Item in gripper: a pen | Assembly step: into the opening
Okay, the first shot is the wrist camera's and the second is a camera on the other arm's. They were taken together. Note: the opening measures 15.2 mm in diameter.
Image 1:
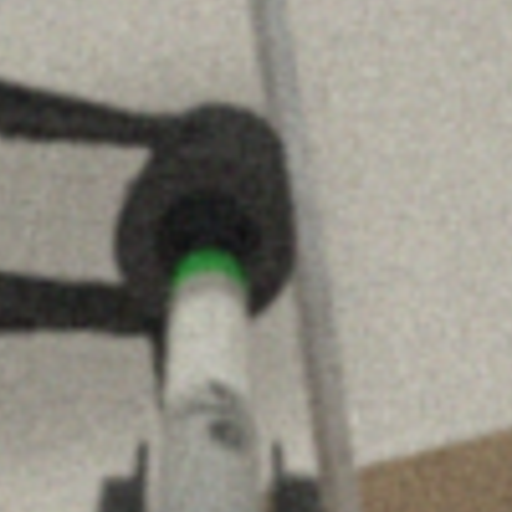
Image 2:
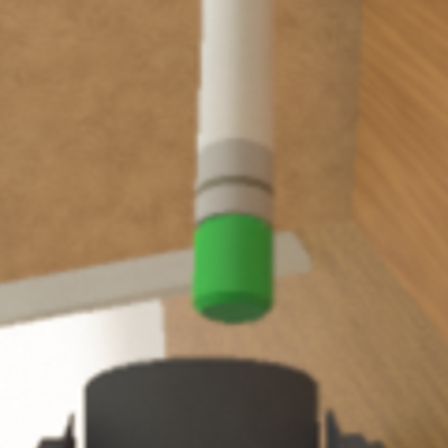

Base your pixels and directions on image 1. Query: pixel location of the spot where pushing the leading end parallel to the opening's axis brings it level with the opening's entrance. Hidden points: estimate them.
(211, 270)
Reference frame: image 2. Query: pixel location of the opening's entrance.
(200, 386)
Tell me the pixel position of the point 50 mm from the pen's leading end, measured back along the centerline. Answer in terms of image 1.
(209, 419)
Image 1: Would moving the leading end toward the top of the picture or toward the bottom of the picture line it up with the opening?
up
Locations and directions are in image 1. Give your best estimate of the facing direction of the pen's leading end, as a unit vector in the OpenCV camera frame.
[0.00, -0.33, 0.94]
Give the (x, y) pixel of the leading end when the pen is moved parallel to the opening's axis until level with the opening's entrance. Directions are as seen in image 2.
(233, 387)
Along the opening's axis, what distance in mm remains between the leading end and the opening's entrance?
9.1 mm
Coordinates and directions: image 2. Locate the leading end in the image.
(232, 313)
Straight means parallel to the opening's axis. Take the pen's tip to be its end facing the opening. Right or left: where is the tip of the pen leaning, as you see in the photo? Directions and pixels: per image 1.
left
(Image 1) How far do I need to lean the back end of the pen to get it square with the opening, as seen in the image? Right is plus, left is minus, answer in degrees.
-2.1°
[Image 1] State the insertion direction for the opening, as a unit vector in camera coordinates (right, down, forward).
[0.04, -0.29, 0.96]
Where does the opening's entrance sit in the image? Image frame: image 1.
(204, 244)
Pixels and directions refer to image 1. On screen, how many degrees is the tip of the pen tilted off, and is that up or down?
2.4°, up
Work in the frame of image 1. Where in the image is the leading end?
(209, 285)
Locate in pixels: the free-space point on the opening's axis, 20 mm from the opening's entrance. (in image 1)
(198, 276)
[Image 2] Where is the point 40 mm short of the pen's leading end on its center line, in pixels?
(238, 39)
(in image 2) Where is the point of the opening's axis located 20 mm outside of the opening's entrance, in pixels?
(199, 226)
